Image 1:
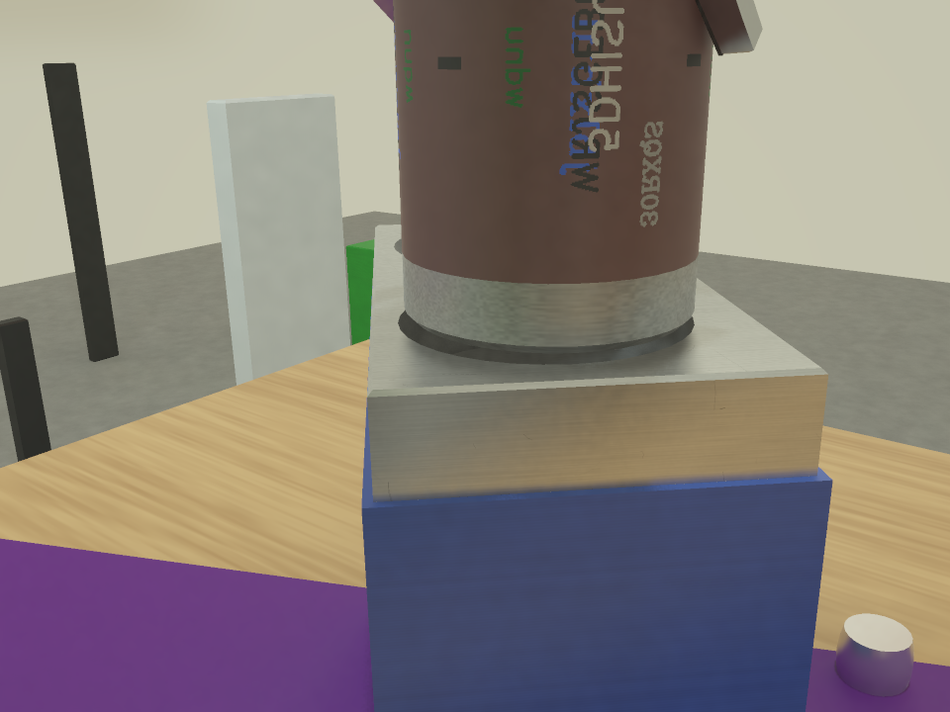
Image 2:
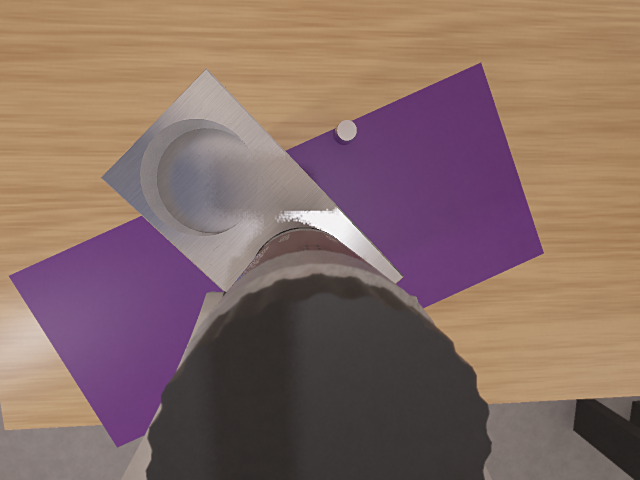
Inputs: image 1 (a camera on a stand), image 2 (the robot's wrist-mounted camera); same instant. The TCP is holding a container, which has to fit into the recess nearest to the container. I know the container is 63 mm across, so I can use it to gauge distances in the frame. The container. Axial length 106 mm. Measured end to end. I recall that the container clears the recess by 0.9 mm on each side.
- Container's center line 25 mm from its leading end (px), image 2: [306, 295]
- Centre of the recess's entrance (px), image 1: [544, 316]
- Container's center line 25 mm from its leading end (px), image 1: [549, 197]
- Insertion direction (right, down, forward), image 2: [-0.05, -0.11, 0.99]
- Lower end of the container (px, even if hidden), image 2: [304, 280]
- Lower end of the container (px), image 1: [547, 310]
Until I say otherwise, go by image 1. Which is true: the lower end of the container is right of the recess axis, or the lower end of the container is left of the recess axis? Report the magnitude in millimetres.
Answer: 1 mm right
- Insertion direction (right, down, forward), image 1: [0.02, 0.95, 0.32]
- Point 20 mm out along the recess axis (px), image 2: [304, 292]
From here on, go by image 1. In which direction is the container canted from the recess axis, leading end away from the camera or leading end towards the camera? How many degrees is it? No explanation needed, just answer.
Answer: 0°
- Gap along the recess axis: 1 mm
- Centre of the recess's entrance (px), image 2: [303, 280]
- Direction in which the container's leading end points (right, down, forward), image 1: [0.01, 0.95, 0.32]
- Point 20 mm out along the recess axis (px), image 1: [545, 227]
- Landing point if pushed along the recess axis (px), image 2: [304, 280]
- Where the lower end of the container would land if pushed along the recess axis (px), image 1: [547, 316]
